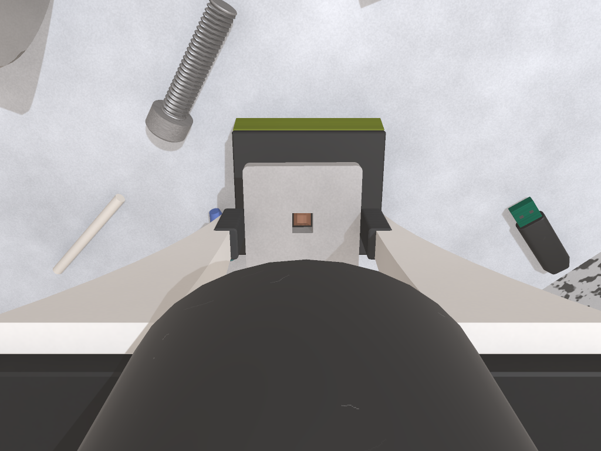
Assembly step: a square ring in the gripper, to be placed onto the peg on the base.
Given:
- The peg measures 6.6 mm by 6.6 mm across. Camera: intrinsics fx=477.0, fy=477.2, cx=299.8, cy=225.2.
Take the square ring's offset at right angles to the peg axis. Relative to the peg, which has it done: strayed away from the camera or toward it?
toward
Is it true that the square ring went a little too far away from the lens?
No
